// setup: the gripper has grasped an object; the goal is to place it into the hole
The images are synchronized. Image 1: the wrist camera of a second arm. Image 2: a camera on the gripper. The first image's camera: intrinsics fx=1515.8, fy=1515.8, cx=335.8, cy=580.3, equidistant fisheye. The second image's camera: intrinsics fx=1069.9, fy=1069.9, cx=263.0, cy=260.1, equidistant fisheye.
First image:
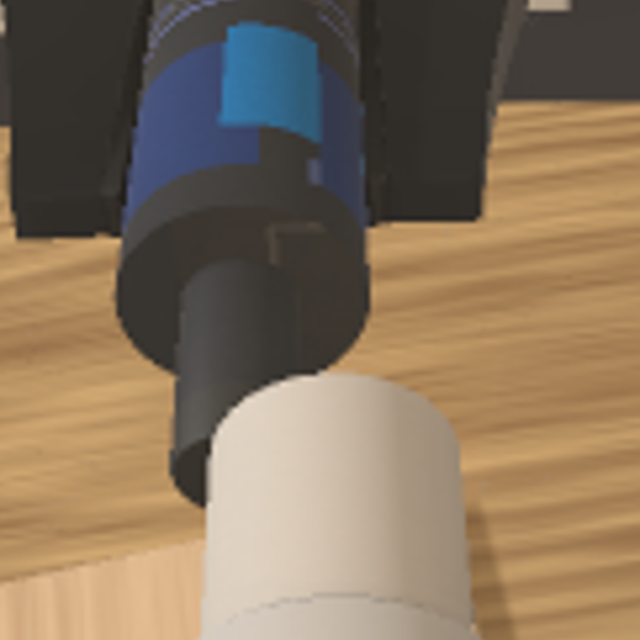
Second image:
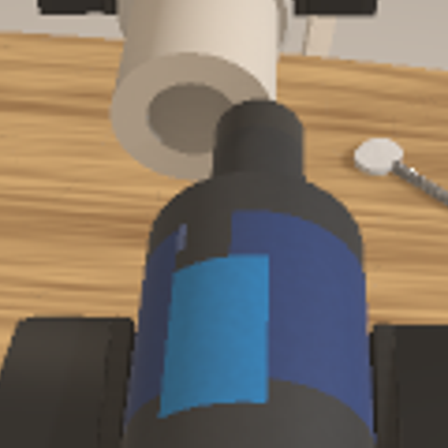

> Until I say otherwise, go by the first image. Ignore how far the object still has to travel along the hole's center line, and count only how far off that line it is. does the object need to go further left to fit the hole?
no
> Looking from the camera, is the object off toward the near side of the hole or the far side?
Far side
